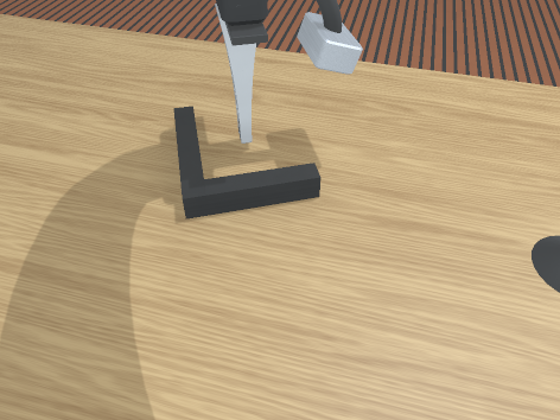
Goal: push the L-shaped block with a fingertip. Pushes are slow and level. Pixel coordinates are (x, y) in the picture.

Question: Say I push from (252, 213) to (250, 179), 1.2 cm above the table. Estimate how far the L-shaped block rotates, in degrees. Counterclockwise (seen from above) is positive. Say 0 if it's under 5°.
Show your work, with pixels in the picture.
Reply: In the picture, it goes mostly up.
The center of mass is at (219, 169).
The push's line passes right of the center of mass.
Pushing up, right of the center of mass, turns it counterclockwise.
Answer: 11
